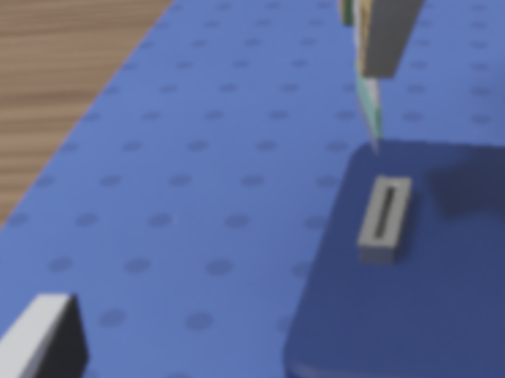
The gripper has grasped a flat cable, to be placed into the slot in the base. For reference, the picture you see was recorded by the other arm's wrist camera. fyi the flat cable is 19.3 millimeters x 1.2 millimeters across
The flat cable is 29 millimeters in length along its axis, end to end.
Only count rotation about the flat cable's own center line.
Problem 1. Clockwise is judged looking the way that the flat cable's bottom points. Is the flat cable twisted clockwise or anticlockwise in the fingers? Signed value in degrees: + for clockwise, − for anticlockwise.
-3
